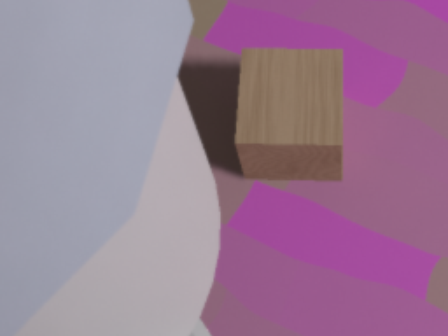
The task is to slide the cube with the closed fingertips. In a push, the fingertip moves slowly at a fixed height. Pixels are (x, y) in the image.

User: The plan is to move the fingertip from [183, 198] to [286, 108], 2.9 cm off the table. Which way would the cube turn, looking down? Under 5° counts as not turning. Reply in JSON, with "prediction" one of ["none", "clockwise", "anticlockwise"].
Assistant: {"prediction": "none"}
